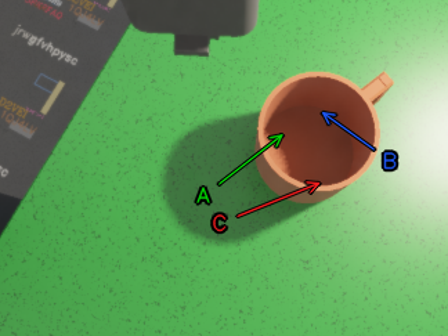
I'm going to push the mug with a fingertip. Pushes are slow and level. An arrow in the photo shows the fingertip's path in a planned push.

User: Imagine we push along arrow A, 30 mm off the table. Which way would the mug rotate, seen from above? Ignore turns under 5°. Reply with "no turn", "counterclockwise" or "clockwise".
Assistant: clockwise
